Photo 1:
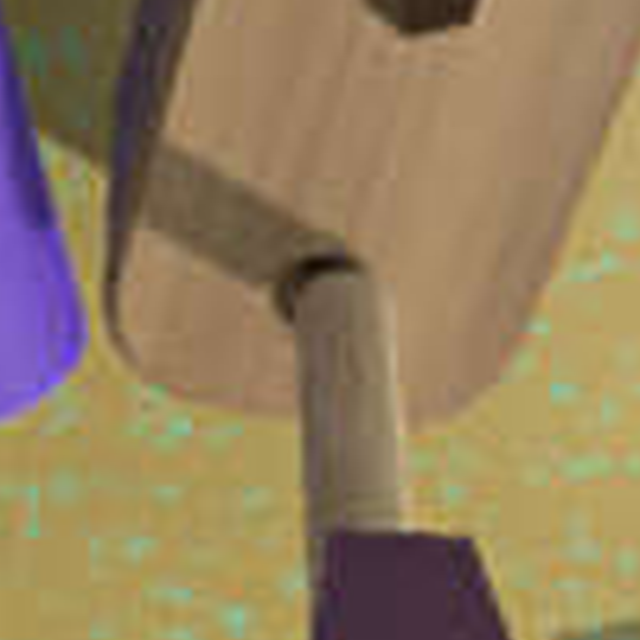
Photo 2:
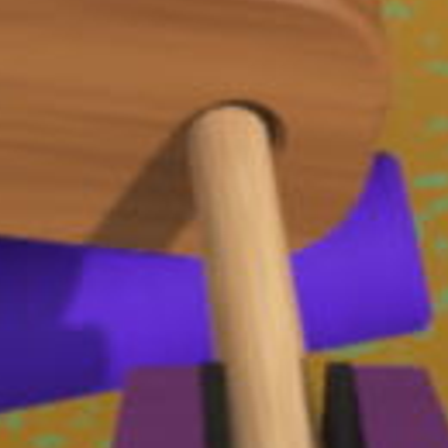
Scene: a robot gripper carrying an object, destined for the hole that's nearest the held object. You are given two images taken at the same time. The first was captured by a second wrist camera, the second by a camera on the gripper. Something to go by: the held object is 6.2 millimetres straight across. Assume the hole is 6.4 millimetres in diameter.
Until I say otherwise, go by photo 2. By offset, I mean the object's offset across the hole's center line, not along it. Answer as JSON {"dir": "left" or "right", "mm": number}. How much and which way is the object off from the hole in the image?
{"dir": "left", "mm": 0.7}

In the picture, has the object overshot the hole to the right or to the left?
It has overshot to the left.

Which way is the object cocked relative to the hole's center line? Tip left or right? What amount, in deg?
Left, 2 deg

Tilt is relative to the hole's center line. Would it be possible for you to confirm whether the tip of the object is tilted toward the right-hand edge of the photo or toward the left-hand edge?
It is tilted toward the left-hand edge.

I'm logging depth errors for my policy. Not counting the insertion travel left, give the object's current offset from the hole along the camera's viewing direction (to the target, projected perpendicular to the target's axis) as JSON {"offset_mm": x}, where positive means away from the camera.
{"offset_mm": -1.5}

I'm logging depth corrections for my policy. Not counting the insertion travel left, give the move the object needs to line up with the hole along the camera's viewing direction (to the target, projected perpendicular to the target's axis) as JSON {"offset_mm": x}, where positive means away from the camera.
{"offset_mm": 1.5}
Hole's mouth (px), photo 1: (317, 301)
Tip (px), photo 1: (343, 308)
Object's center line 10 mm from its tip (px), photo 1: (350, 417)
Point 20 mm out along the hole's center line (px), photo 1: (331, 517)
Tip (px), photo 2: (226, 138)
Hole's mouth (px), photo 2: (236, 139)
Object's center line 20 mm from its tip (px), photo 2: (254, 323)
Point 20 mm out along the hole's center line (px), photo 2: (253, 321)
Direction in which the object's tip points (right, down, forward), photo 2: [-0.05, -0.56, 0.82]
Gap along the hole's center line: 1.7 mm
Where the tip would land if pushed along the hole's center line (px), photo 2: (225, 124)
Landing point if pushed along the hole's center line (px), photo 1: (342, 291)
